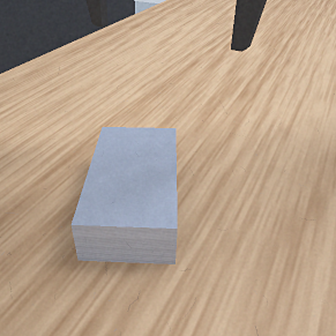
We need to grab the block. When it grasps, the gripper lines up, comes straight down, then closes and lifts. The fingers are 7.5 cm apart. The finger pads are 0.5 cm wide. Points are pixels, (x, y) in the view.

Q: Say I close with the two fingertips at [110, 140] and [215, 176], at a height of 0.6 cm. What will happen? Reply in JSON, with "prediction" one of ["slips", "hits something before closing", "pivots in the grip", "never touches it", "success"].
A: {"prediction": "slips"}
